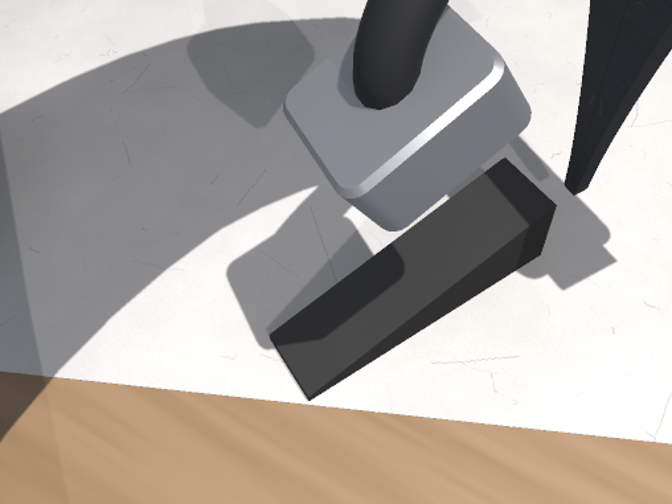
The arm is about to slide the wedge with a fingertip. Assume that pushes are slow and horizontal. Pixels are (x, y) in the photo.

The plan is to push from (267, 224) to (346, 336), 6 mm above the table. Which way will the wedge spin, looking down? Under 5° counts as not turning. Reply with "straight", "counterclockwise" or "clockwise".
counterclockwise
